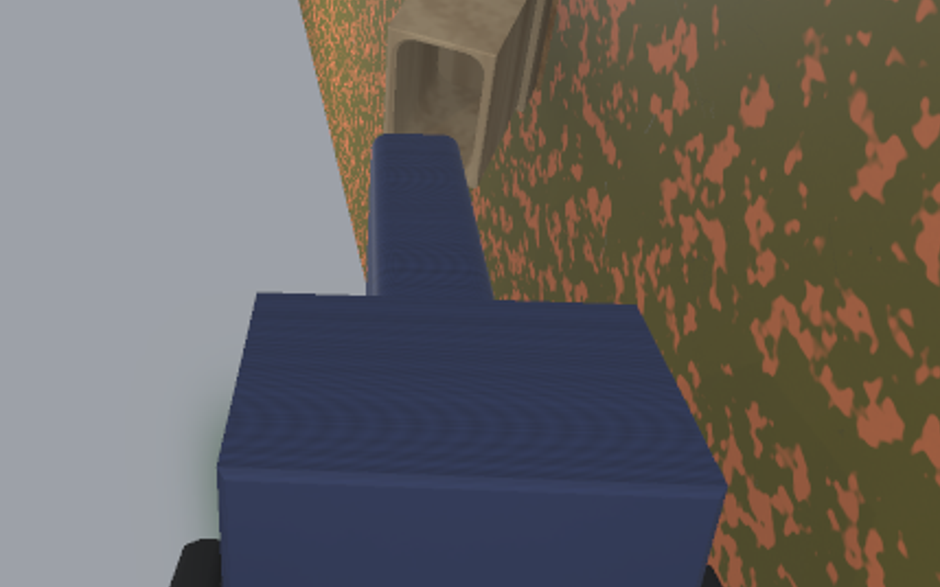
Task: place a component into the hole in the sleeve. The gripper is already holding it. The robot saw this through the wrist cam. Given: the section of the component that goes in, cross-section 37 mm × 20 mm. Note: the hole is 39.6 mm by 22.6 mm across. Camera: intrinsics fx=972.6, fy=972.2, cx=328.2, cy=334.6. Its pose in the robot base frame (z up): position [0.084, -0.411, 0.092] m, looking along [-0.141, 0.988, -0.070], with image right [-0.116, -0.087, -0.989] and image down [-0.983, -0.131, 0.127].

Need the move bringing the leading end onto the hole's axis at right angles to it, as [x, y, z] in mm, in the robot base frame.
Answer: [2.8, 2.3, 5.7]

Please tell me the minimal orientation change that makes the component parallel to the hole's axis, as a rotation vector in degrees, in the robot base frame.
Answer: [-24, 5, -22]

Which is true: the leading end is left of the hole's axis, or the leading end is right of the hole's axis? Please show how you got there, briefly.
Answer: Leading end at (411, 210), hole at (434, 113)
Gap along the axis ≈ 33.2 mm
Pushed straight in, it lands at (459, 121)
Its miss has a component of 25.7 px right
Scale that way ≈ 3.94 px/mm
Offset = 25.7 / 3.94 = 6.5 mm
=> right

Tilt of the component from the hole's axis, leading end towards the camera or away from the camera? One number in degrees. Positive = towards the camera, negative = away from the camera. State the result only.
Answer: -31

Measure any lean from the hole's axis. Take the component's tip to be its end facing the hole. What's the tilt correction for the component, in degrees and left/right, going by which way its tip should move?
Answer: 11° right

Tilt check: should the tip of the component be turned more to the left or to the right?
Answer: right

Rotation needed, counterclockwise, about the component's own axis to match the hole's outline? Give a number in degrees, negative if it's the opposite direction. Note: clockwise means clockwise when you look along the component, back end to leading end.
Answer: -4

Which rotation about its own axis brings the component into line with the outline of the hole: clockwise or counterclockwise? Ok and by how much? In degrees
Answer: clockwise, 4°
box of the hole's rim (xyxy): [390, 38, 485, 181]
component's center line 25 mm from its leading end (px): (415, 254)
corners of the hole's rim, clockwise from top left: (396, 38), (485, 61), (468, 181), (390, 157)
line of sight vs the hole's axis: 44°
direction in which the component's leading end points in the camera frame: [0.04, -0.49, 0.87]
